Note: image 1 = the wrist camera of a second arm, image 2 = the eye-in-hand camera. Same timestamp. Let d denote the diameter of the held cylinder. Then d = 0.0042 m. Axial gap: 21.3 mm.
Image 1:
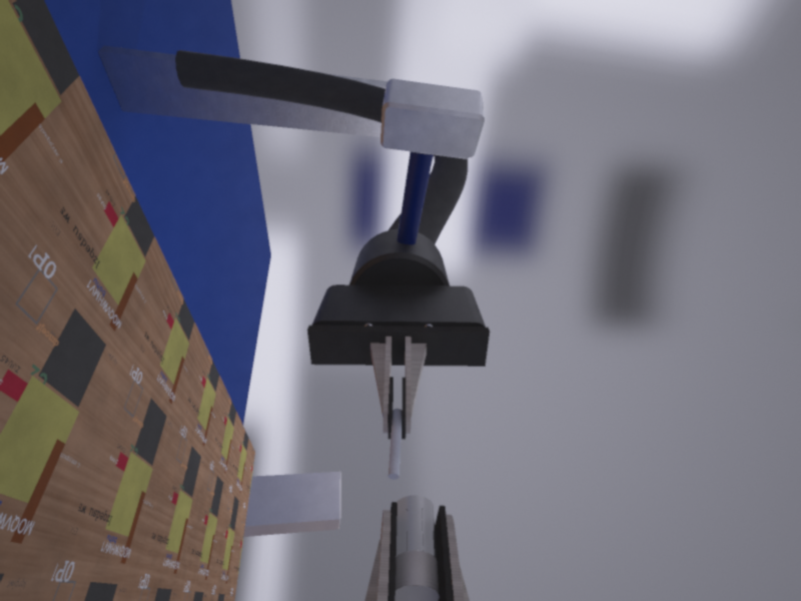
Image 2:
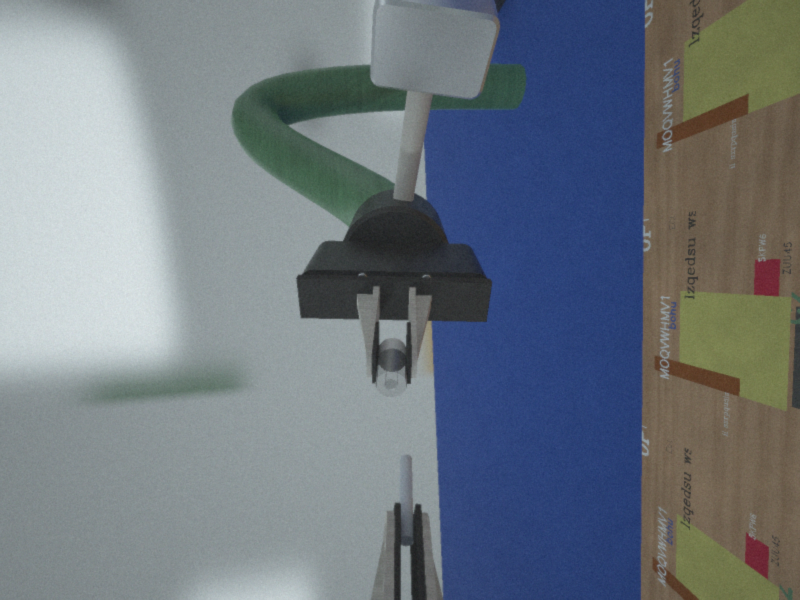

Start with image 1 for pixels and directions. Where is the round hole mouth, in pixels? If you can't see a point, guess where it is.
(414, 507)
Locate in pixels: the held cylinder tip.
(393, 476)
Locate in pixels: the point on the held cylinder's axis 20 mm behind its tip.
(396, 431)
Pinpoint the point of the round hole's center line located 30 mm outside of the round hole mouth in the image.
(413, 431)
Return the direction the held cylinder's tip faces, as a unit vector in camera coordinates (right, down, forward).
[-0.04, 0.58, -0.82]
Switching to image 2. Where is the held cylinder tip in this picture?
(406, 459)
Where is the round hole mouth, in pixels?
(391, 384)
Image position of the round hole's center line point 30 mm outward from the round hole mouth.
(389, 446)
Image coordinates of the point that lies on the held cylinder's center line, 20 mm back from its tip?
(406, 508)
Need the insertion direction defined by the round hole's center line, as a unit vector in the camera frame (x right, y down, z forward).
[0.00, -0.45, 0.89]
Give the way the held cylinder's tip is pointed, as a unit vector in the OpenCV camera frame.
[0.01, -0.36, 0.93]
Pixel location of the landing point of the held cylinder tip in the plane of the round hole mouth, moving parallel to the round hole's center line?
(405, 415)
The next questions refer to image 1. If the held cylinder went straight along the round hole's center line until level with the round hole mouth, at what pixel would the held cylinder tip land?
(391, 533)
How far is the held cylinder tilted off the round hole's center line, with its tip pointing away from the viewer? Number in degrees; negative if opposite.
6
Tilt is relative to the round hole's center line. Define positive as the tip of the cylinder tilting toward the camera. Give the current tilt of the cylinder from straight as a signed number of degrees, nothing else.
-6
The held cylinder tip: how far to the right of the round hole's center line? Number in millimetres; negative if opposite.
-7
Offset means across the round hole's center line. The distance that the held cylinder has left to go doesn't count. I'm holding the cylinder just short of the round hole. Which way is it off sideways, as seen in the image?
Left.
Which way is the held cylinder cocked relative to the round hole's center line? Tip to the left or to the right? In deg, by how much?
left, 1°
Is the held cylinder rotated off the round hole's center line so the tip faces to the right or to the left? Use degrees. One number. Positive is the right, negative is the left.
-1
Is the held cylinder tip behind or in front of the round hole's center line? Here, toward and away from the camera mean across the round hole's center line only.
behind
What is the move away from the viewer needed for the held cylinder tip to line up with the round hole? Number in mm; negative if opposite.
-15
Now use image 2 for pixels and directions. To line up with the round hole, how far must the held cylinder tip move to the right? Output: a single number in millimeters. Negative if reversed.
-6
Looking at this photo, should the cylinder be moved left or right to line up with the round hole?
It should be moved left.
